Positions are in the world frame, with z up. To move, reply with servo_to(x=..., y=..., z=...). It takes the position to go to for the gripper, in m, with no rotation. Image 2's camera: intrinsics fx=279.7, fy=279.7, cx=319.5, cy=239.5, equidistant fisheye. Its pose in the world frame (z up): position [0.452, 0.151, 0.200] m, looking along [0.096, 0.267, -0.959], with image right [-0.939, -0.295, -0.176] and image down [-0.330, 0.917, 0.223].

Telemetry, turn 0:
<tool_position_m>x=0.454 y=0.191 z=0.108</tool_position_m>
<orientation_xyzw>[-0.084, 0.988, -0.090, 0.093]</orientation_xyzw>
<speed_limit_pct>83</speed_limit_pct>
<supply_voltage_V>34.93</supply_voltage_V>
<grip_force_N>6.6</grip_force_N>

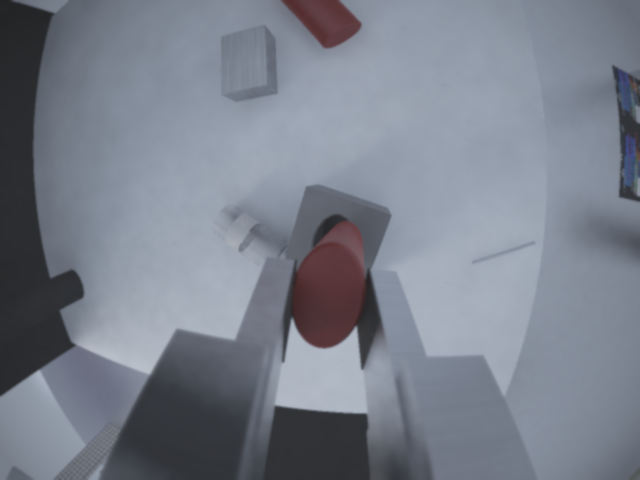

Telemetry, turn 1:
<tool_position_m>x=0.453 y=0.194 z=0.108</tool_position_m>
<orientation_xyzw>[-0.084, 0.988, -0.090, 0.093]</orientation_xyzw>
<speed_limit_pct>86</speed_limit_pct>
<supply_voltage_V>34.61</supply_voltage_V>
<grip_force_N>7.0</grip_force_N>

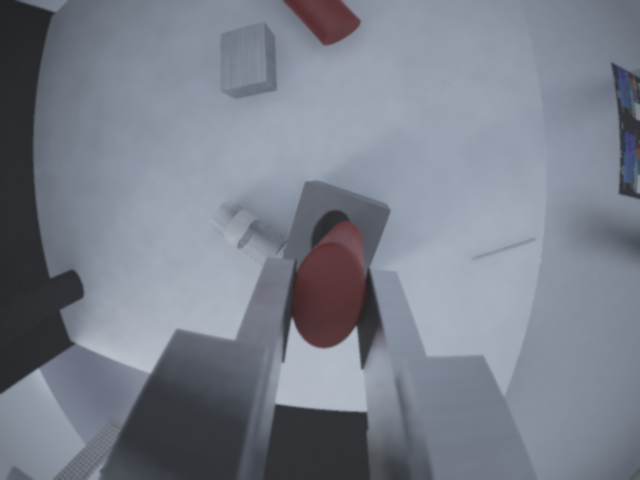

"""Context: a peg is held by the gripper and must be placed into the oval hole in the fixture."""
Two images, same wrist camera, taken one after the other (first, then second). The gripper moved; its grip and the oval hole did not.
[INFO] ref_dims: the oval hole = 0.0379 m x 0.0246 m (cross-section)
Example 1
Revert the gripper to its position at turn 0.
servo_to(x=0.454, y=0.191, z=0.108)
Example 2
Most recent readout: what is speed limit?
86%
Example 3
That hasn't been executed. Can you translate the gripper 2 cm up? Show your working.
Now at x=0.453 y=0.194 z=0.108
Move by x=0.000 y=0.000 z=0.020
x: 0.453 + 0.000 = 0.453
y: 0.194 + 0.000 = 0.194
z: 0.108 + 0.020 = 0.128
So: servo_to(x=0.453, y=0.194, z=0.128)
